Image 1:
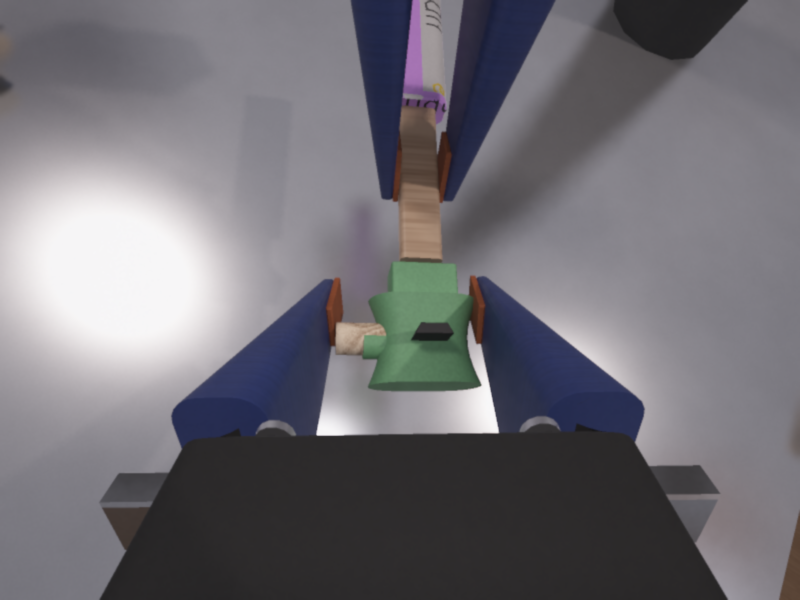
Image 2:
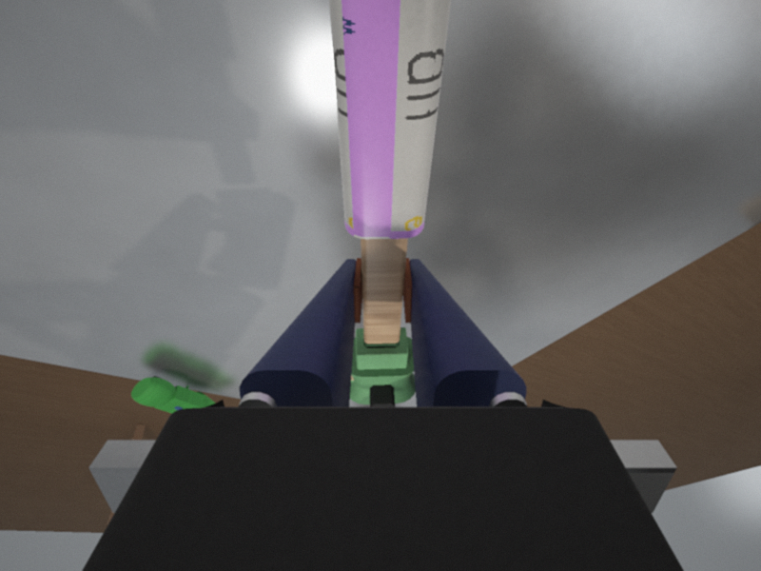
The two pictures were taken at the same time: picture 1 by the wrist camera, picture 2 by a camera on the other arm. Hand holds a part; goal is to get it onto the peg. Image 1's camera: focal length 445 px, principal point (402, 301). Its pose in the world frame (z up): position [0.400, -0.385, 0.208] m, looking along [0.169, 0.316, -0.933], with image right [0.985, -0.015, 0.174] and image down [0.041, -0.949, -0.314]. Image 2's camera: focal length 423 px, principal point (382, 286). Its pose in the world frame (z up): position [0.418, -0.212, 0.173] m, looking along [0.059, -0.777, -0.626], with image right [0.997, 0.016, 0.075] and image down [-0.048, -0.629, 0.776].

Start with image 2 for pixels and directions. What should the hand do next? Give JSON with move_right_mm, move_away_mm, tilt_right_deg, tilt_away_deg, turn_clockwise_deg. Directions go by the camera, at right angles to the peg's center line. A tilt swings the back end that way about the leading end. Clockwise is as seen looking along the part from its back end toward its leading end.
{"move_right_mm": 0.0, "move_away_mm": 0.1, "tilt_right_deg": 0, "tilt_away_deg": 0, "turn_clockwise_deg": 0}
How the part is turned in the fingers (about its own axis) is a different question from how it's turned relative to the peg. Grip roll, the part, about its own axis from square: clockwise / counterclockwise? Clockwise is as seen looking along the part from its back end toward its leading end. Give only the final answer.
Clockwise
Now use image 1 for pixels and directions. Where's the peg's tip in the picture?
(420, 261)
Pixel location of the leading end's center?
(421, 270)
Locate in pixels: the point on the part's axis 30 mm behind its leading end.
(424, 377)
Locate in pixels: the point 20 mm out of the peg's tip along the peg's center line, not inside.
(422, 330)
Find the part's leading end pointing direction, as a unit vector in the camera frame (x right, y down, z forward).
[-0.02, -0.95, 0.33]
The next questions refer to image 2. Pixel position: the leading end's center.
(381, 340)
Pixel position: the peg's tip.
(381, 336)
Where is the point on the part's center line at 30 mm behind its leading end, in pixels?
(380, 381)
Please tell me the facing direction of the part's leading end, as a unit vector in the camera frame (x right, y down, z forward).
[0.01, -0.64, -0.77]
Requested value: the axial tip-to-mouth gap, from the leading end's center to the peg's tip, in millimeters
3 mm
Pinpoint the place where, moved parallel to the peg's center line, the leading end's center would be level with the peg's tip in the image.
(381, 336)
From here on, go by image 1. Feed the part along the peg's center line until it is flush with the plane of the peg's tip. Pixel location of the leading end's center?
(420, 261)
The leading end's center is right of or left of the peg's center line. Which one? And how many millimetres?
0 mm
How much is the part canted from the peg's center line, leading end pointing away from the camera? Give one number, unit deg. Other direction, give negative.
0
